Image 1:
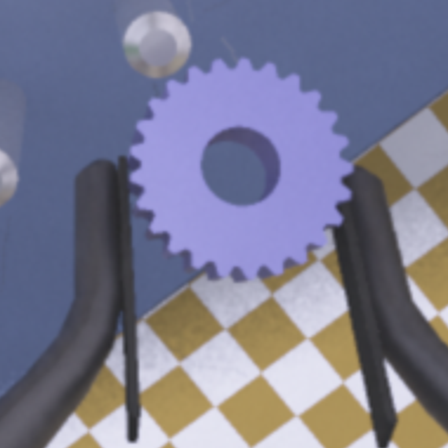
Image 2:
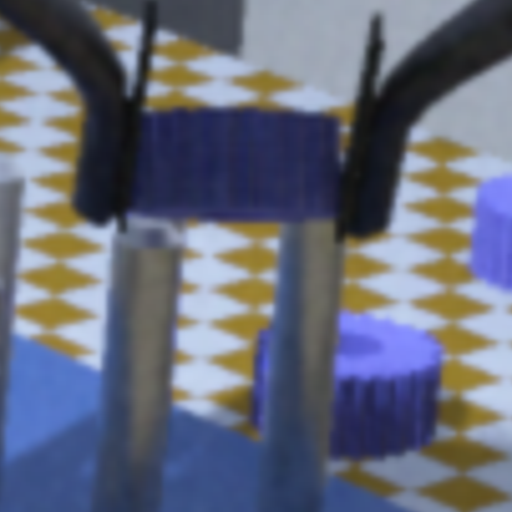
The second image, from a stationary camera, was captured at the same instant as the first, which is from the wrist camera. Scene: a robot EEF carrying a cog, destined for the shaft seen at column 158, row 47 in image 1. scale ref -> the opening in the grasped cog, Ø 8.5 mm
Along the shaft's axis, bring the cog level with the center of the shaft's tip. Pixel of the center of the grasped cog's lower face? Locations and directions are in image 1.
x=221, y=163
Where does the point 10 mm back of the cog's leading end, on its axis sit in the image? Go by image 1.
x=239, y=166
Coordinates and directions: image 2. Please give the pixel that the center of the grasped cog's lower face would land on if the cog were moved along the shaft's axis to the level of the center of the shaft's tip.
x=228, y=267
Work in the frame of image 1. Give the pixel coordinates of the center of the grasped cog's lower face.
x=228, y=178
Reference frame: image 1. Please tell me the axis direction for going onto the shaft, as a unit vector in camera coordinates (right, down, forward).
[0.04, -0.14, 0.99]
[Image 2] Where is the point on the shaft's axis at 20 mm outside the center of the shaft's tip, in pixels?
x=162, y=50
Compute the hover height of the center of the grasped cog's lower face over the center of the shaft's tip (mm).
6.0
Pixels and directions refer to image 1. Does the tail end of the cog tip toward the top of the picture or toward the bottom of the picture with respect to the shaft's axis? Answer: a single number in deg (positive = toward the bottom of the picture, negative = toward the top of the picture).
-23.5
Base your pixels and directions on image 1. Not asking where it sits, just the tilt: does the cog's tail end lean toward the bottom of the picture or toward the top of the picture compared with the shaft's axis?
up
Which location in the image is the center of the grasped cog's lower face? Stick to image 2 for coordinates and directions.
x=233, y=215
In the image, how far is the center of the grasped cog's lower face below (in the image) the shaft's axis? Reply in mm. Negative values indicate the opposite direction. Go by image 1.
14.0
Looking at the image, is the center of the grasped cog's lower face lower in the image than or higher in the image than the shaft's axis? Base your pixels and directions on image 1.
lower
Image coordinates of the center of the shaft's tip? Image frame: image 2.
x=148, y=222
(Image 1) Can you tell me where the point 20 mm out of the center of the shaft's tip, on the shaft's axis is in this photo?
x=173, y=83
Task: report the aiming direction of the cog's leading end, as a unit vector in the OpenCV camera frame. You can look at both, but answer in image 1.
[0.05, 0.27, 0.96]
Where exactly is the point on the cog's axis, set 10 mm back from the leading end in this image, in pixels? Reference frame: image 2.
x=235, y=123
